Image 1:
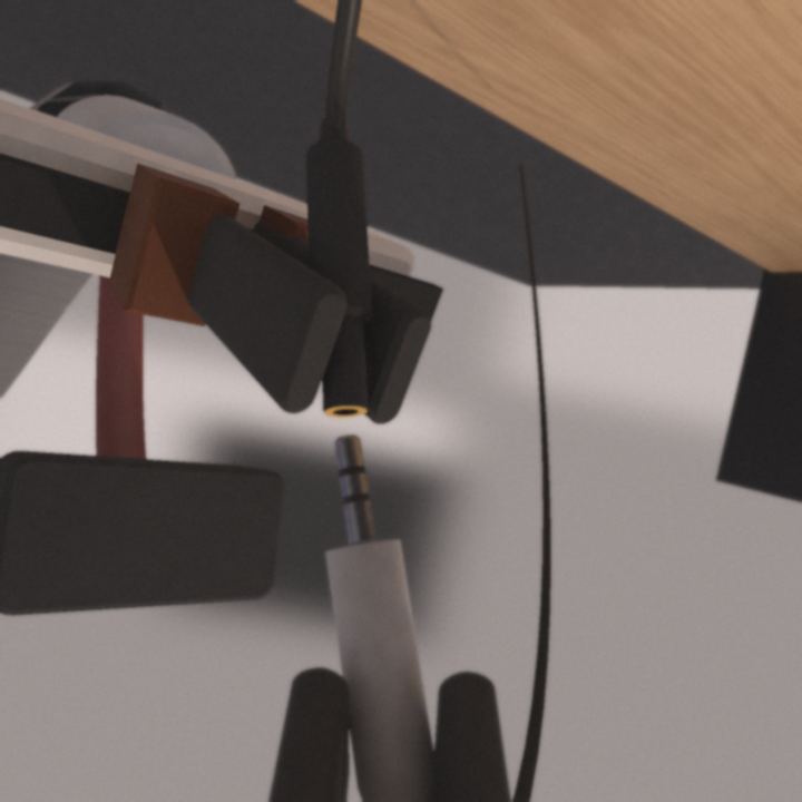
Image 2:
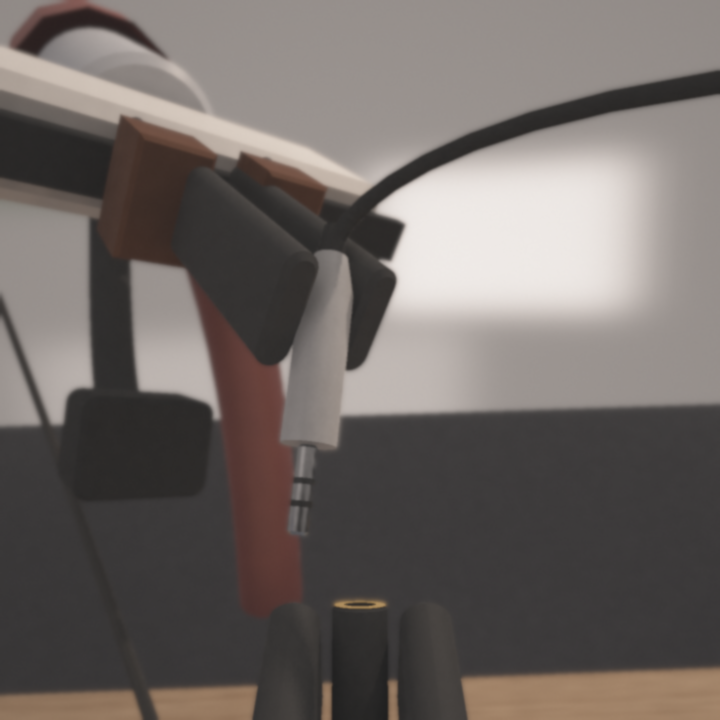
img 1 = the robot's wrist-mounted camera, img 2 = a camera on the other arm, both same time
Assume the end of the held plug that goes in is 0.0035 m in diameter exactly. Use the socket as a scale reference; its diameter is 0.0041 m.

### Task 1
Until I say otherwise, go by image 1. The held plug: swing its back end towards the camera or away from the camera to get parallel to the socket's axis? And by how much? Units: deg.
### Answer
1° towards

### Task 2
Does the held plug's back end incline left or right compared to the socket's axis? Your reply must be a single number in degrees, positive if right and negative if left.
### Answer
6

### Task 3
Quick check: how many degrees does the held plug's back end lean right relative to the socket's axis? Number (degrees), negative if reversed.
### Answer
6

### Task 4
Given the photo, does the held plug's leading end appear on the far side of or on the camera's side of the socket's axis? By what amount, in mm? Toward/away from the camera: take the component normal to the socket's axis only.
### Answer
17.2 mm to the camera's side

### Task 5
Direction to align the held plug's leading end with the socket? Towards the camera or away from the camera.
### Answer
away
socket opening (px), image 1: [345, 411]
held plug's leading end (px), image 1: [346, 436]
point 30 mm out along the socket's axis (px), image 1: [354, 611]
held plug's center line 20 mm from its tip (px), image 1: [370, 595]
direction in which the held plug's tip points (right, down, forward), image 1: [-0.16, -0.95, 0.25]
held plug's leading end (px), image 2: [297, 535]
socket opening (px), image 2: [359, 604]
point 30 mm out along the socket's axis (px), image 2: [359, 376]
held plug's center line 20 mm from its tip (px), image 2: [312, 408]
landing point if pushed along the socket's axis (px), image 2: [296, 591]
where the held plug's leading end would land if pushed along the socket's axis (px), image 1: [344, 377]

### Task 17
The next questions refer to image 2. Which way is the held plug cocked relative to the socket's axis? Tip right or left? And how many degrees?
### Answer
6° left

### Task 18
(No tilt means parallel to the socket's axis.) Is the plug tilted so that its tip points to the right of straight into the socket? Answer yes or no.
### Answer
no
